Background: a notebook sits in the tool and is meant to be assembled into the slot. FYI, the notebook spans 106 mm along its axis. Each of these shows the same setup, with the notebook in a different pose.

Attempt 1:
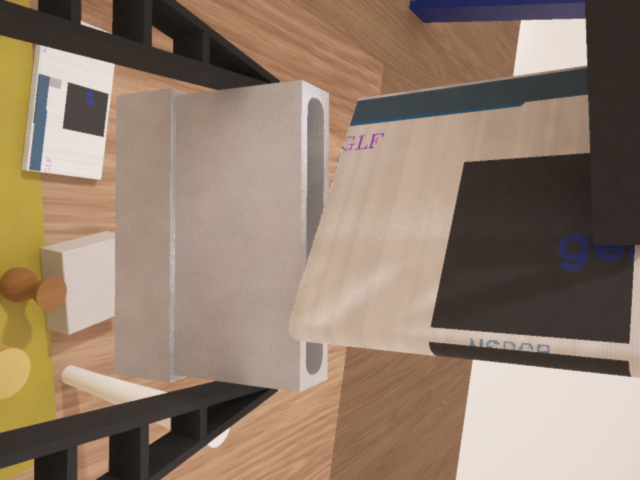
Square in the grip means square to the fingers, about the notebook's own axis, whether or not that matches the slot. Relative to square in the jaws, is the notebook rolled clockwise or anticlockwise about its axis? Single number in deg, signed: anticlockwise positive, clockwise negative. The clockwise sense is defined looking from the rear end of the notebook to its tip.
-29

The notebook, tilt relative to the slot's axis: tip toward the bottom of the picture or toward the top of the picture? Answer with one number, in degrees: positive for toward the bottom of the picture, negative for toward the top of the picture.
+1

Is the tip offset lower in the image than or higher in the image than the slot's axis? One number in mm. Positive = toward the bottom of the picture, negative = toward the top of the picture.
-5.8

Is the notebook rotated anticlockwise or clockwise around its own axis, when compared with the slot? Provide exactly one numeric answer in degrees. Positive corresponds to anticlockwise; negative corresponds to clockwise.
-29

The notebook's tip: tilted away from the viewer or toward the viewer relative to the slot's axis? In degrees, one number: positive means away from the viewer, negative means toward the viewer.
+6

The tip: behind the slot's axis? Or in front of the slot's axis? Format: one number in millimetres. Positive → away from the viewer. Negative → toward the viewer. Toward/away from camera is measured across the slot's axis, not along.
+0.5
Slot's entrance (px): (315, 235)
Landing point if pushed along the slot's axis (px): (316, 211)

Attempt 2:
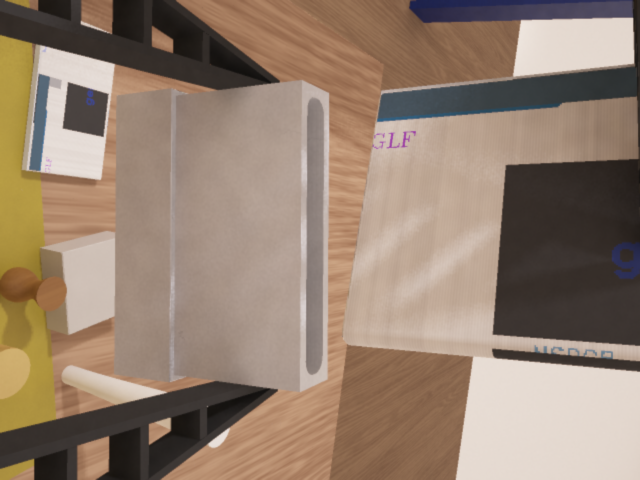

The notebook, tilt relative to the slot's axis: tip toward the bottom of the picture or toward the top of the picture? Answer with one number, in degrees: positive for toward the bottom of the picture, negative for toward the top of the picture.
0

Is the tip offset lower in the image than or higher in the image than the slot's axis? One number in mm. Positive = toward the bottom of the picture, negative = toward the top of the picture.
-5.7

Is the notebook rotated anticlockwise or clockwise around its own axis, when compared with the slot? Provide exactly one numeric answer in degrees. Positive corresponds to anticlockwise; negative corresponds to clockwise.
-22

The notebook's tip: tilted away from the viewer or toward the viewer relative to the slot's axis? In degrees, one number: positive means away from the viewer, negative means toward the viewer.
0

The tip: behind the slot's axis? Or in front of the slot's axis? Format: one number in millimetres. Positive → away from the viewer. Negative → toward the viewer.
+5.3
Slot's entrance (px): (315, 235)
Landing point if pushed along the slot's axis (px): (325, 211)

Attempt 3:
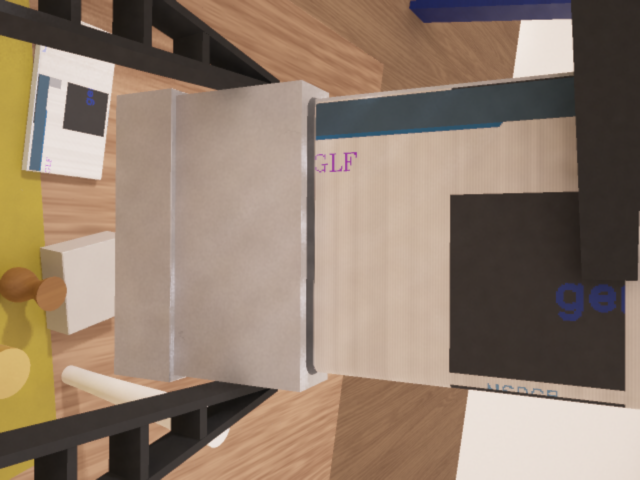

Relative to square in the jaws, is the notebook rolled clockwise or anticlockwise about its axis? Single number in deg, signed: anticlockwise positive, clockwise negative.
0

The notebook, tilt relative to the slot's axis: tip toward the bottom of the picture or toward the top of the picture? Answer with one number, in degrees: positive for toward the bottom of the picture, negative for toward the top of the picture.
0

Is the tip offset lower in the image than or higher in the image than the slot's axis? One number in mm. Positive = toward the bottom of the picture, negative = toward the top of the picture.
0.0

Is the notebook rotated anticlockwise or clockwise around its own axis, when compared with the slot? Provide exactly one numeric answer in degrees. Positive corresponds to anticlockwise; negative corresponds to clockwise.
0

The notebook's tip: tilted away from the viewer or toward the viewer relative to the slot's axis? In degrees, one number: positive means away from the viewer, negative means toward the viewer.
0

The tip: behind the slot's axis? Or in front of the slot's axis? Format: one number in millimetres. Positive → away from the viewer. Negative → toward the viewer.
0.0
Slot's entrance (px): (315, 235)
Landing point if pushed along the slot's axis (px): (315, 235)
